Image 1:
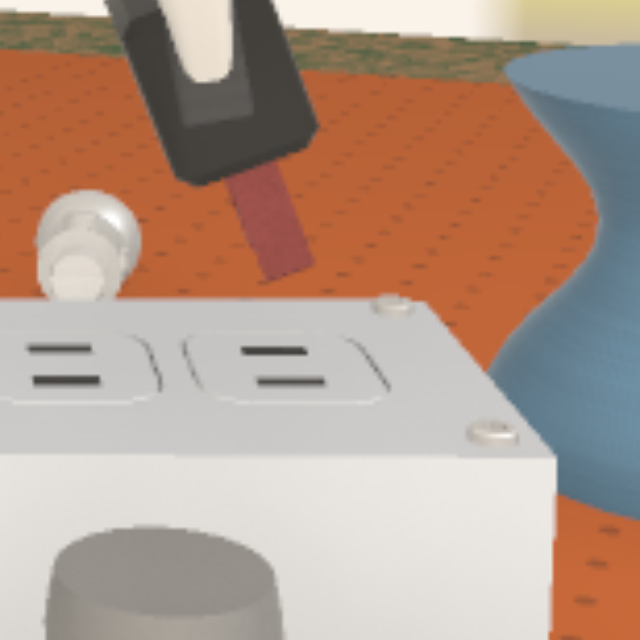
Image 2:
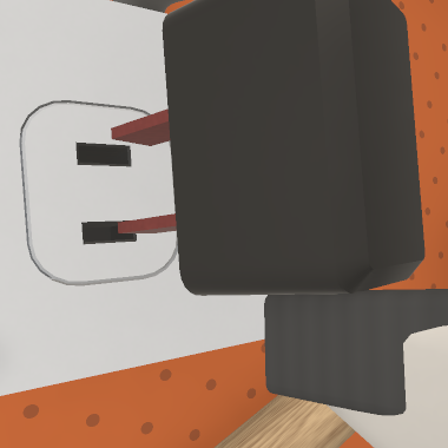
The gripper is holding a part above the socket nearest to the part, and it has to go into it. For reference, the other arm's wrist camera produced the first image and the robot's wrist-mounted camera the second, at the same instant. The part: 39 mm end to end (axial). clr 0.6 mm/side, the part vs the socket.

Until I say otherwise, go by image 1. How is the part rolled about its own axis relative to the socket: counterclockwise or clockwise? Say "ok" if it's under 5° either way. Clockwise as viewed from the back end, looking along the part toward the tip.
ok

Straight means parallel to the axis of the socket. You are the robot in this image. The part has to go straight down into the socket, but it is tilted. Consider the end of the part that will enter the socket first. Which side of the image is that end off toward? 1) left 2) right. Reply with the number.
2

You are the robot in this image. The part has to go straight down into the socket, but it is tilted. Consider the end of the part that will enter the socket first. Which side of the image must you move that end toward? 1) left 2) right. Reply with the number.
1

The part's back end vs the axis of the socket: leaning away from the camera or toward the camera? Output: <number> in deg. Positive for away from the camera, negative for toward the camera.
-6

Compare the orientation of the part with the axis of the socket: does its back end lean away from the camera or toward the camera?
toward

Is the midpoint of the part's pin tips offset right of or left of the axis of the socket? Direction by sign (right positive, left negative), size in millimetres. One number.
-0.2

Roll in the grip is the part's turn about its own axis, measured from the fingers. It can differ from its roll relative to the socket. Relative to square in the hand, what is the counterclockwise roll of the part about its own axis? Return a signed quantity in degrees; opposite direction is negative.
+5
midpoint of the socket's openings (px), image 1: (282, 365)
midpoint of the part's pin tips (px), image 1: (282, 257)
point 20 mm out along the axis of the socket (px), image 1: (285, 213)
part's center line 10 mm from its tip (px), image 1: (255, 186)
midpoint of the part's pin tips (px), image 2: (133, 183)
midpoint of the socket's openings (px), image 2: (107, 193)
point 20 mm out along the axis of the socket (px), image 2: (143, 177)
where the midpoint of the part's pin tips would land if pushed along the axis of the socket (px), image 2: (109, 193)
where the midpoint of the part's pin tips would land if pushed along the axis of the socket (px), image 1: (280, 365)
